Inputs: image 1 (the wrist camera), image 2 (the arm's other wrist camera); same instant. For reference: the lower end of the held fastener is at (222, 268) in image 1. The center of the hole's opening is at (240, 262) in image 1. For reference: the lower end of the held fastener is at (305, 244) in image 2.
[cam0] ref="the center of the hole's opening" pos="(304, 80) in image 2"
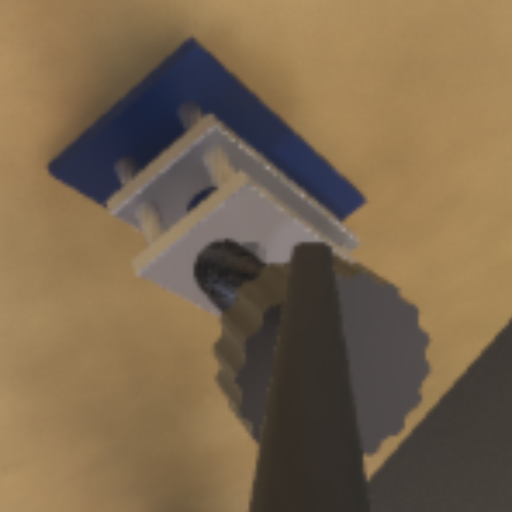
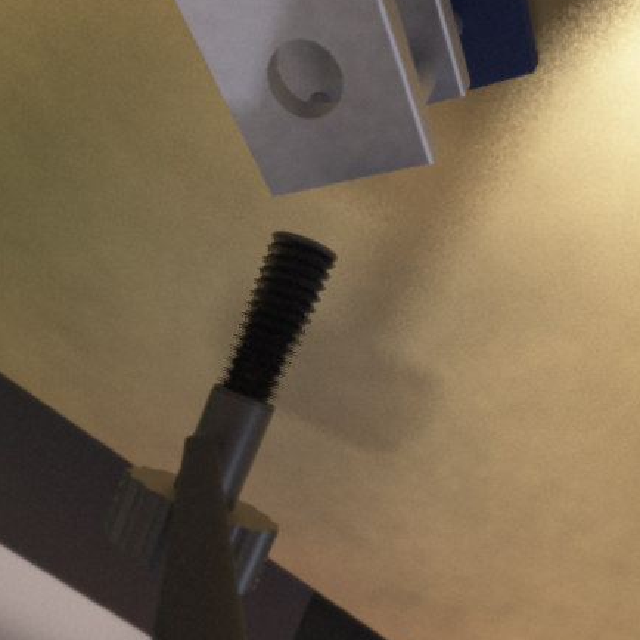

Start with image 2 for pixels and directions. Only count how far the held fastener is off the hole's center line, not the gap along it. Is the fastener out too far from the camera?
Yes

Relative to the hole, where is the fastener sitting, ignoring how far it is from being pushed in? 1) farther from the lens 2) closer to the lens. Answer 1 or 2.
1

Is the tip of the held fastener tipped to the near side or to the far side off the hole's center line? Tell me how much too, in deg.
Near side, 33.4°

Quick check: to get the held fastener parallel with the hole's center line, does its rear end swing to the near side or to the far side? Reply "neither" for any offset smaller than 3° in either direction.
Near side

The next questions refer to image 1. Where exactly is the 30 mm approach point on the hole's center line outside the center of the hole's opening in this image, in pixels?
(296, 371)

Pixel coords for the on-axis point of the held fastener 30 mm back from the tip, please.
(273, 315)

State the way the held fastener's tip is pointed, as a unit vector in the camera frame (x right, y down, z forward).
[-0.35, -0.30, 0.89]

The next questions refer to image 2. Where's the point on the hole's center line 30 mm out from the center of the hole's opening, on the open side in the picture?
(223, 210)

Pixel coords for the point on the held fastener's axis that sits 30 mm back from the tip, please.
(237, 414)

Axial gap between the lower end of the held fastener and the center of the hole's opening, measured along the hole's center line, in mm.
13.2 mm

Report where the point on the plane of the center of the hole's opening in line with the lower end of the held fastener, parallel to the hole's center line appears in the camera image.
(334, 191)

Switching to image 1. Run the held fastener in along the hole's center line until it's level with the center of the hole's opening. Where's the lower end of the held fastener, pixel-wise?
(198, 219)

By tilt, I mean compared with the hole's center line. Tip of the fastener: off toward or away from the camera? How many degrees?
Away, 33.6°
